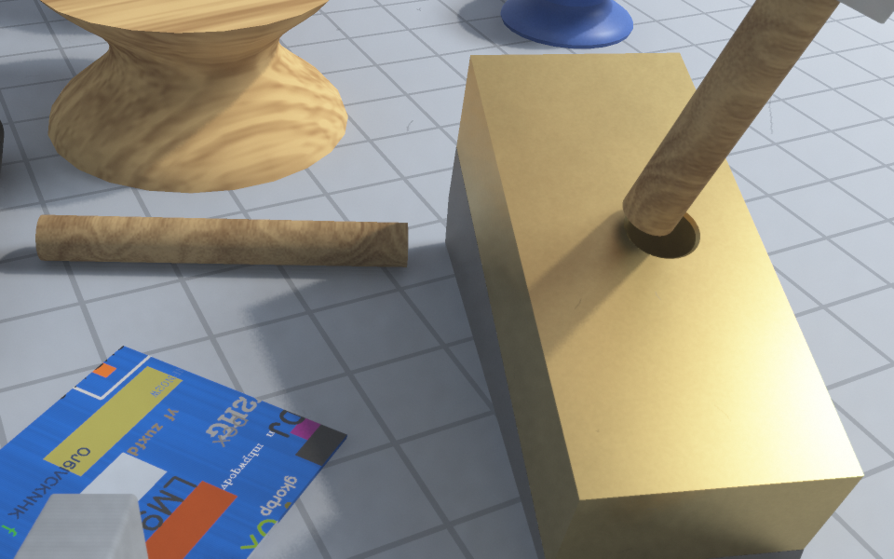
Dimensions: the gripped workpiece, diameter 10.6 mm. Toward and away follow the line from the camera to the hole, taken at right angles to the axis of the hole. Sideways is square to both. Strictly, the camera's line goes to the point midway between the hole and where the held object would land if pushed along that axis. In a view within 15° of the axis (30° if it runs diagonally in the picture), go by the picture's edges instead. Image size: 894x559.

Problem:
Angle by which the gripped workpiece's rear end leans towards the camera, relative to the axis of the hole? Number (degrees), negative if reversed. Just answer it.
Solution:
-6
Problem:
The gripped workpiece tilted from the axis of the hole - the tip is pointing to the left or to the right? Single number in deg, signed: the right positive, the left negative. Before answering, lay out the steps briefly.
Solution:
Tip at [648, 213]
30 mm back along its center line: [733, 93]
If it were straight, that would be at [694, 88]
The difference has a component of 37.9 px to the right
At about 6.23 px/mm, that's 37.9 / 6.23 = 6.1 mm
Its rear end leans asin(6.1 / 30) = 12° that way, so its tip points to the left
Answer: -12
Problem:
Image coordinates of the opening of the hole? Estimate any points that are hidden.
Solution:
[662, 229]
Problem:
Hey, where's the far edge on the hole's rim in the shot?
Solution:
[670, 206]
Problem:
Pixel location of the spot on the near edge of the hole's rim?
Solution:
[653, 253]
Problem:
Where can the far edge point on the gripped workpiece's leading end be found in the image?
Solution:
[654, 197]
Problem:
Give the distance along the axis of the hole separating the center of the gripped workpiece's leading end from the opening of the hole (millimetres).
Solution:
2.5
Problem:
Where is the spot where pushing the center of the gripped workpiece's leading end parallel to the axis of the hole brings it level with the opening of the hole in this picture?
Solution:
[645, 222]
